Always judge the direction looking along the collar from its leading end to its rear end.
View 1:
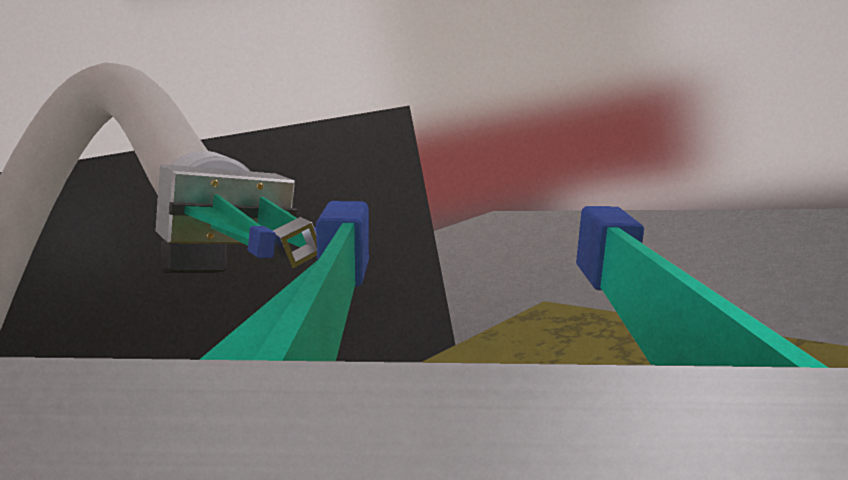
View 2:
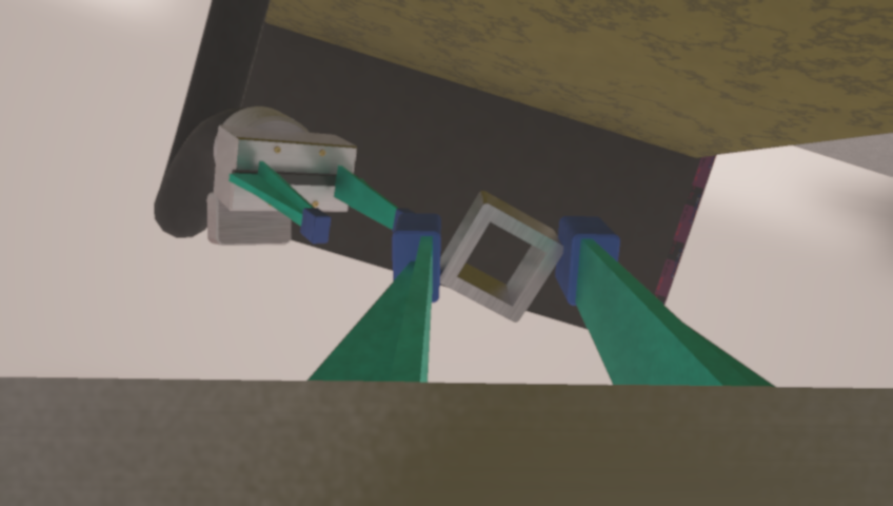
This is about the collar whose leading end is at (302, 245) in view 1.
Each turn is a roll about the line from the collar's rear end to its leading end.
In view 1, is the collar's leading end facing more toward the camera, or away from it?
Toward

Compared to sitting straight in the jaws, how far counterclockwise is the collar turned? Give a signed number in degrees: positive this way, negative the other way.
28
